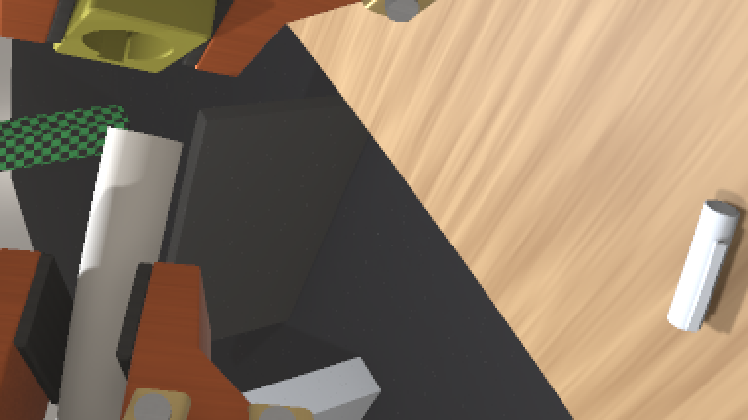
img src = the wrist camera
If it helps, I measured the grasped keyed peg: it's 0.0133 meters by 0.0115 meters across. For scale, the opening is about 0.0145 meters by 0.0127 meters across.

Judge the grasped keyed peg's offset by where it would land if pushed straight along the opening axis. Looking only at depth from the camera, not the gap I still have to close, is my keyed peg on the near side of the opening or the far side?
It's on the far side.
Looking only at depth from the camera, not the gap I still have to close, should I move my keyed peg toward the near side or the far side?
Toward the near side.
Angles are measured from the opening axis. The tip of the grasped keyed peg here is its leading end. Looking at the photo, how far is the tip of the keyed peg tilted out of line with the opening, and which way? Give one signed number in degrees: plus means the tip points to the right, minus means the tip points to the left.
5°
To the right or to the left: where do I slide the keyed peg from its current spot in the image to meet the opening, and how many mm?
To the left, 4.5 mm
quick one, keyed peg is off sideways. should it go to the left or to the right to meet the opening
to the left
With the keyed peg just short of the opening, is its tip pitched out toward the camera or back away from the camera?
Out toward the camera
